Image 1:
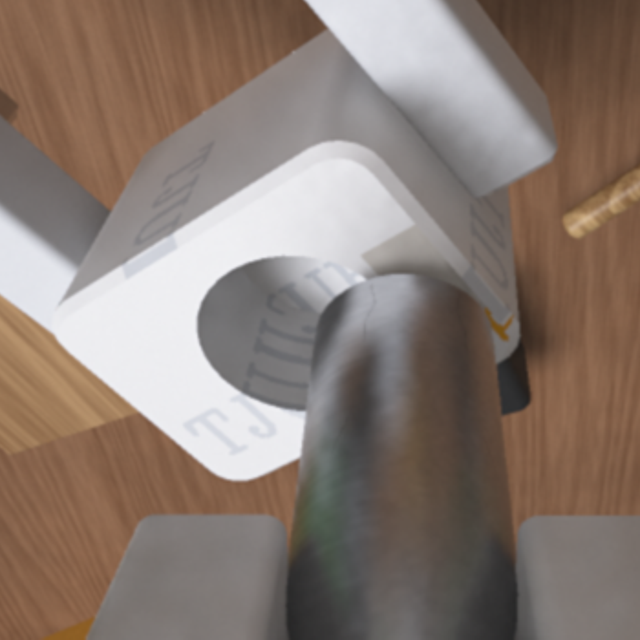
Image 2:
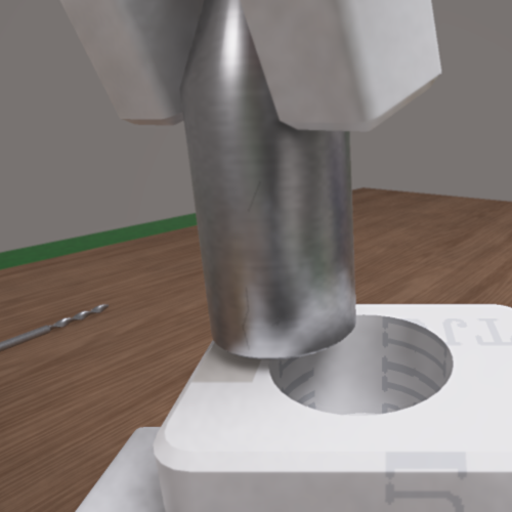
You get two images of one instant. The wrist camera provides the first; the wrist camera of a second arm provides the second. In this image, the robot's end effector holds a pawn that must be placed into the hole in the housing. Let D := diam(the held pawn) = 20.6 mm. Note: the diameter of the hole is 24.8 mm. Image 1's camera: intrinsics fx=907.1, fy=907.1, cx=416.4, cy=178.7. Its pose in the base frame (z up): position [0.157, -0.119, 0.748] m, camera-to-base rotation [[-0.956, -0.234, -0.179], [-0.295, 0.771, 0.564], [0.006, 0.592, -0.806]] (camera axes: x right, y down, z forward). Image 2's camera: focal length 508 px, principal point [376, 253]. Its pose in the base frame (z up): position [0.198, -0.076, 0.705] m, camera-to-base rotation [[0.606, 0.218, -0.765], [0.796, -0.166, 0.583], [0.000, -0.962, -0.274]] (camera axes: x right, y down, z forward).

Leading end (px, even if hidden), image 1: [403, 339]
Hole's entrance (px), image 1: [300, 338]
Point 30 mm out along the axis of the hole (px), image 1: [250, 564]
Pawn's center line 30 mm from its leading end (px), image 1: [402, 579]
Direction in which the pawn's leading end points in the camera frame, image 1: [-0.01, -0.57, 0.82]
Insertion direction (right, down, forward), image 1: [0.04, -0.54, 0.84]
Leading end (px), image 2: [285, 326]
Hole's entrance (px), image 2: [361, 356]
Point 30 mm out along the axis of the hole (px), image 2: [358, 131]
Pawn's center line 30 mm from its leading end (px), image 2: [268, 112]
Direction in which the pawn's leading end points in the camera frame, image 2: [0.02, 0.95, 0.30]
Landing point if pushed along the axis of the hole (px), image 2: [286, 335]
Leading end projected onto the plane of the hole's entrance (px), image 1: [404, 329]
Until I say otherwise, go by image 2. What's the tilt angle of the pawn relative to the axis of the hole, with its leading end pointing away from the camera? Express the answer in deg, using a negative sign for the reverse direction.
-3
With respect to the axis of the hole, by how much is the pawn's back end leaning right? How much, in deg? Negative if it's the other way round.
-1
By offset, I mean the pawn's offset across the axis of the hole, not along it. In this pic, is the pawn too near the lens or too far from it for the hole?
Too far
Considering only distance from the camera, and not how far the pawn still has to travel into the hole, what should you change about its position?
Move it closer to the camera
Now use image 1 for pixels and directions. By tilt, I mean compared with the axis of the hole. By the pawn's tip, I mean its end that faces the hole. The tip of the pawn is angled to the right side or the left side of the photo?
It is angled to the left side.
